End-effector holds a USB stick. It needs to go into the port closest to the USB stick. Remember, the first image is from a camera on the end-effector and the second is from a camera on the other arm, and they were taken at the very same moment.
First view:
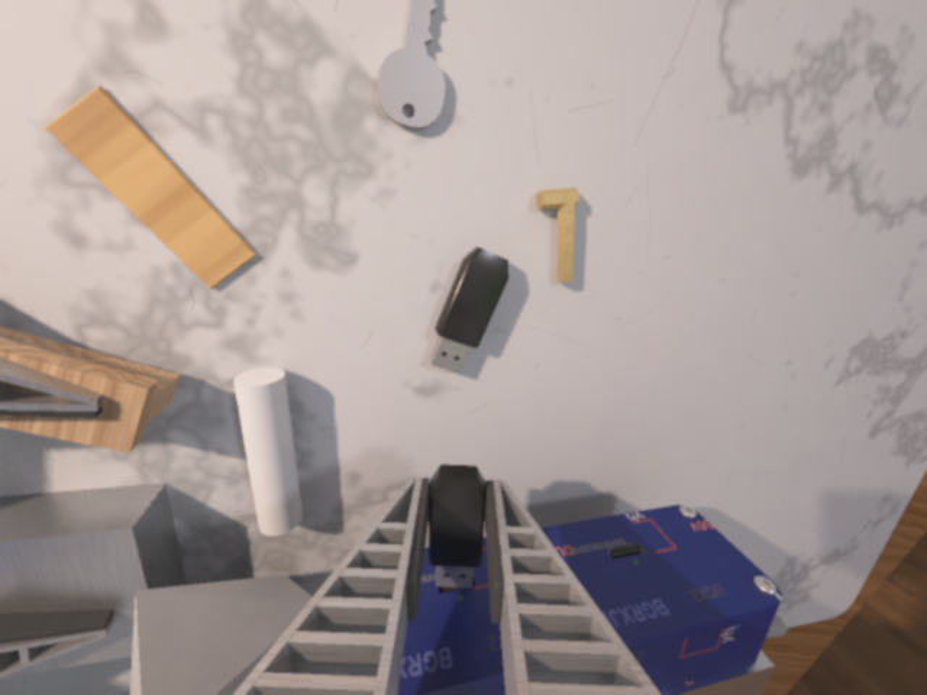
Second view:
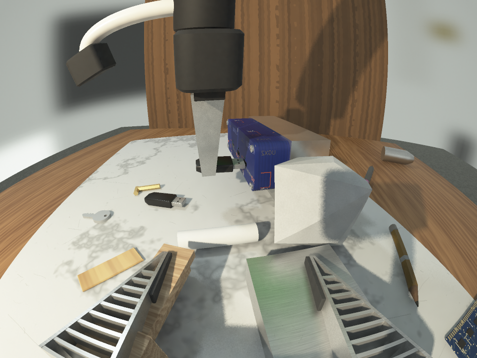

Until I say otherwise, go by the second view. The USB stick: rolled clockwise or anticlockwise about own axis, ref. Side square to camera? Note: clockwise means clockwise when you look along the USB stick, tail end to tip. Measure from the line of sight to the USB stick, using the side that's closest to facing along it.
clockwise
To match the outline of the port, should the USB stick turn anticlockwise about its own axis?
yes
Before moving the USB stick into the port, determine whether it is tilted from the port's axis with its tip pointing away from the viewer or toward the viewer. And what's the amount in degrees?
away, 1°
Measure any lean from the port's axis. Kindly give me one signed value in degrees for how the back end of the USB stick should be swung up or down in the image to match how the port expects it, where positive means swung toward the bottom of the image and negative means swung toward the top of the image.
+2°
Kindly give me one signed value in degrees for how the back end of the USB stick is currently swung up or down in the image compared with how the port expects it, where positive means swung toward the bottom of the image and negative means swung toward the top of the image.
-2°
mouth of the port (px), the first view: (456, 583)
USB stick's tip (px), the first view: (454, 581)
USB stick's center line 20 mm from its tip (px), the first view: (455, 537)
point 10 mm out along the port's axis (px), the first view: (456, 561)
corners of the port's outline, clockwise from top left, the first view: (436, 580), (472, 573), (475, 586), (439, 594)
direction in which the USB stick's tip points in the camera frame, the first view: [-0.03, 0.94, 0.35]
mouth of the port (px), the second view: (245, 162)
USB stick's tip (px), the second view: (244, 163)
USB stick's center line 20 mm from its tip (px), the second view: (223, 164)
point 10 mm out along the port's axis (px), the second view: (234, 163)
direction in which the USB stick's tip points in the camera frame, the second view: [0.98, -0.06, 0.19]
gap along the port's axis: 1.2 mm
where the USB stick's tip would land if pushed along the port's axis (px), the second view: (245, 163)
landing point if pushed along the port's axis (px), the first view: (454, 583)
